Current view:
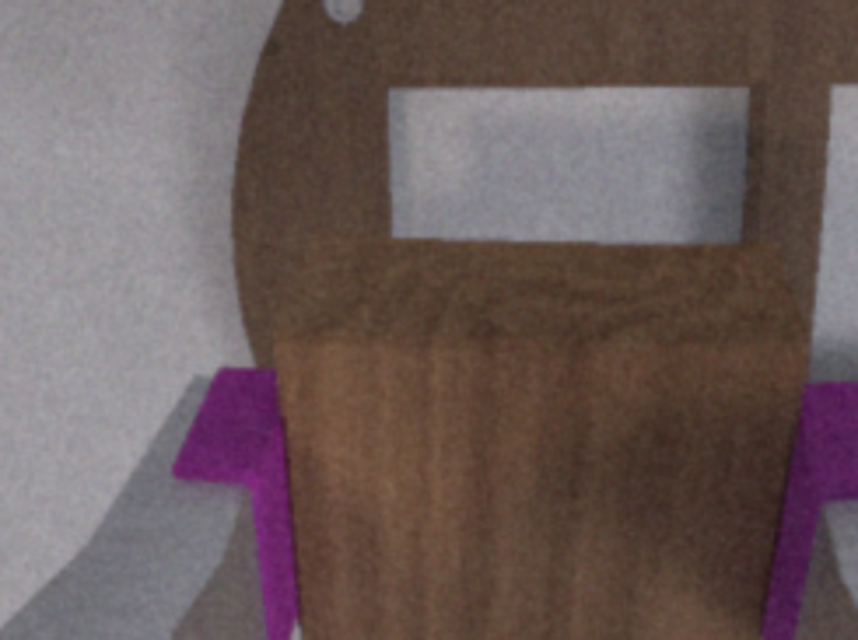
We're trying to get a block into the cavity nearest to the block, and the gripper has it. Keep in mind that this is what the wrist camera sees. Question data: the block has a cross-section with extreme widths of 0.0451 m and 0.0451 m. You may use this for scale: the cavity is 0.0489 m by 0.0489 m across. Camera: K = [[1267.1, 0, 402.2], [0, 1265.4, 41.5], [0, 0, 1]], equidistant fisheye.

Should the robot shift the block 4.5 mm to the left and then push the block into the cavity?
Not yet. That move goes the wrong way. Swing the block's back end 4 deg nearer to the camera, pivoting on its leading end. Shift the block 4.5 mm to the right. Then guide it straight in.
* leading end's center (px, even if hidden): [538, 429]
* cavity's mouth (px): [568, 261]
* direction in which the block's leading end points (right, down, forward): [0.11, -0.30, 0.95]
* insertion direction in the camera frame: [0.09, -0.23, 0.97]
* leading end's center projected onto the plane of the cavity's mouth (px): [535, 257]
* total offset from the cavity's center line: 4.6 mm
